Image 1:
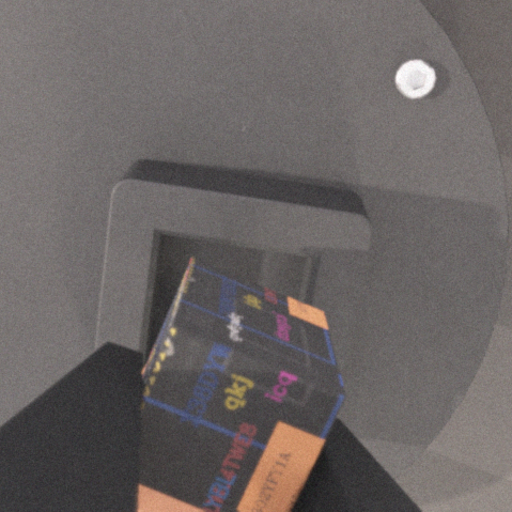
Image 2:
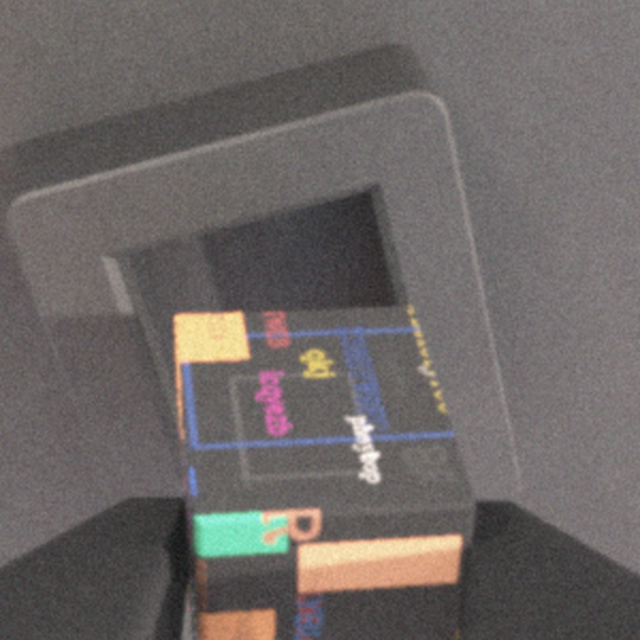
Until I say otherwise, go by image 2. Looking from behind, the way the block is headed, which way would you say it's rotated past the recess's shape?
Clockwise.
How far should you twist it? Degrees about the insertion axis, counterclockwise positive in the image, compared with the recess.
+14
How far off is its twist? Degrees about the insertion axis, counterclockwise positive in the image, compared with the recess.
-14
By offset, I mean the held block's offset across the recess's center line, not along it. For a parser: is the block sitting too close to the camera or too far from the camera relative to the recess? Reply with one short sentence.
It is too far from the camera.
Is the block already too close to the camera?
No
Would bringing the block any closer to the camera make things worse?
No
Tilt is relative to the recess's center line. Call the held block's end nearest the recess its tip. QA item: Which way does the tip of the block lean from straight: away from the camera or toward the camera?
The tip leans 5° toward the camera.
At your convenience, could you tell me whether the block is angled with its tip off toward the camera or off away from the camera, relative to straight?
Toward
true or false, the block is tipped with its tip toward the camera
true
